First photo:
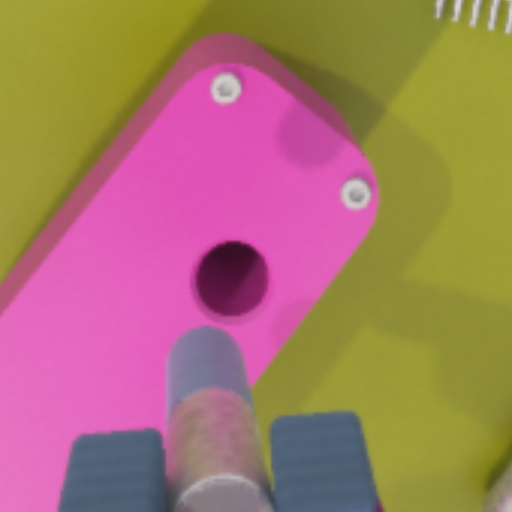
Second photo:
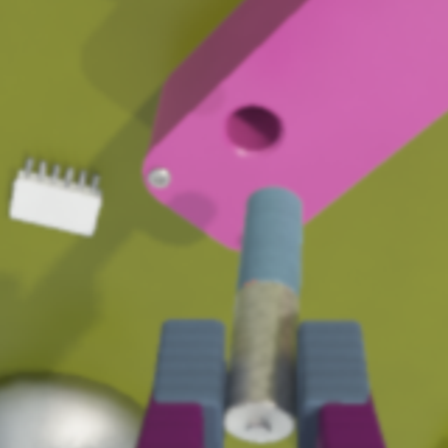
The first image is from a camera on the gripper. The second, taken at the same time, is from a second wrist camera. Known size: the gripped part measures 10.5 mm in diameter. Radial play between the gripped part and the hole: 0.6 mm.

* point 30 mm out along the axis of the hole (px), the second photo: [247, 224]
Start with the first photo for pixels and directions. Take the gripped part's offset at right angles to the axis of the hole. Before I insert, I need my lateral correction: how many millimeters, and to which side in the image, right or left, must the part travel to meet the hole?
4.7 mm, right
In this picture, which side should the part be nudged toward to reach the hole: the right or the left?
It should be nudged toward the right.
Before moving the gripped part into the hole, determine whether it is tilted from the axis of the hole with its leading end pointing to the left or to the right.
left
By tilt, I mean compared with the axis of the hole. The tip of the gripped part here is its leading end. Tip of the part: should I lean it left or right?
Right.
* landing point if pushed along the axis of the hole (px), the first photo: [203, 290]
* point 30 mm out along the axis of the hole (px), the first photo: [241, 371]
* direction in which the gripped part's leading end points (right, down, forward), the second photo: [0.06, -0.65, 0.76]
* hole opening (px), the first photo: [233, 280]
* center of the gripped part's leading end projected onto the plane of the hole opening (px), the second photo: [275, 127]
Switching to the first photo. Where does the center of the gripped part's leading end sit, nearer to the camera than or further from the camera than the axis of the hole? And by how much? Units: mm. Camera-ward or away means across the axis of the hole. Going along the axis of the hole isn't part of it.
1.0 mm further
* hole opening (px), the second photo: [253, 131]
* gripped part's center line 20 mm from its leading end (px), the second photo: [268, 291]
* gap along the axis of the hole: 25.7 mm
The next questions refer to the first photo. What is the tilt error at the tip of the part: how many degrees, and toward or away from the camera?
6° away from the camera
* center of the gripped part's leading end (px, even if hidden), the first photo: [204, 367]
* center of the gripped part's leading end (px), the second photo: [274, 205]
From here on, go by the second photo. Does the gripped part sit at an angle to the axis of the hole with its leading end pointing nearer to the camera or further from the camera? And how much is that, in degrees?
6° nearer
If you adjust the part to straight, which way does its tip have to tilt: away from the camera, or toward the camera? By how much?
Away from the camera, 6 degrees
